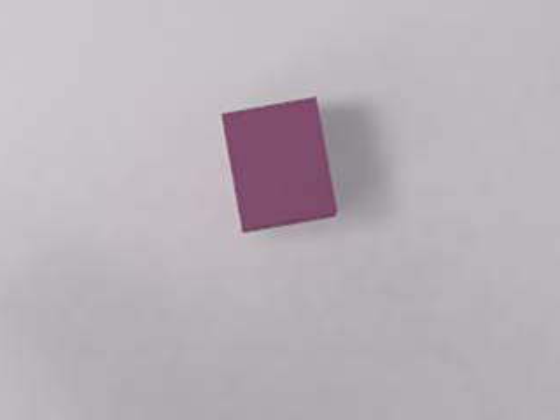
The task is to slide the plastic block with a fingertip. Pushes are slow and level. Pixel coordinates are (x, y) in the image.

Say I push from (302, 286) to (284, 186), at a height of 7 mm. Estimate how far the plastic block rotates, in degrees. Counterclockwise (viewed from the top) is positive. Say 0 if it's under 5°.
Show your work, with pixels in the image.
In the image, it goes mostly up.
The center of mass is at (278, 165).
The push's line passes through the center of mass.
Pushing up, through the center of mass, slides it with almost no turn.
Answer: 0
